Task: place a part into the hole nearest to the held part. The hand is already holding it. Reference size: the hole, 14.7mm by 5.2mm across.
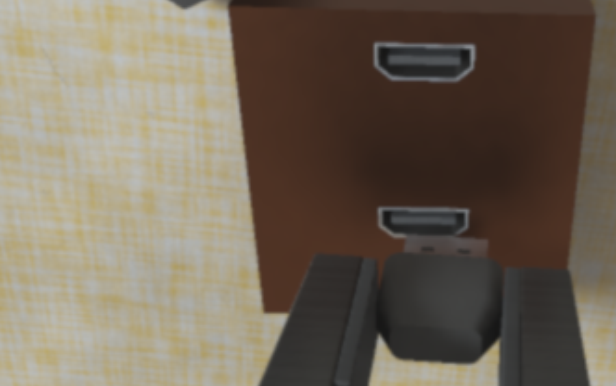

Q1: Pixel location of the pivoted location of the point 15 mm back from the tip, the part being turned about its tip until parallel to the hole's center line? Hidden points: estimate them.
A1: (446, 299)
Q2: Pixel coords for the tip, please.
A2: (446, 247)
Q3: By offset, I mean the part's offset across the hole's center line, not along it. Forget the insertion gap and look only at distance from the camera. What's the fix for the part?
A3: Move it toward the camera.
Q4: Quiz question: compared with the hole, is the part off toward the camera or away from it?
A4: Away from it
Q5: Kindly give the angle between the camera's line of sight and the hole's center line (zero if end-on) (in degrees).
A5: 33°
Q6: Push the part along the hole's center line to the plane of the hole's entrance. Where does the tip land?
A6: (447, 237)
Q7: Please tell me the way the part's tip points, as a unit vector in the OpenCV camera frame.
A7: [0.05, -0.57, 0.82]
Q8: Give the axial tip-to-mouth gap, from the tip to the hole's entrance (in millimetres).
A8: 3.0 mm
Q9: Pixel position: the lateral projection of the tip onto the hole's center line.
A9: (422, 232)
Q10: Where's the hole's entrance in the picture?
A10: (423, 222)
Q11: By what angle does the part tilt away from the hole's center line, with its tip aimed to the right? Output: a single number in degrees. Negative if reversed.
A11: +3
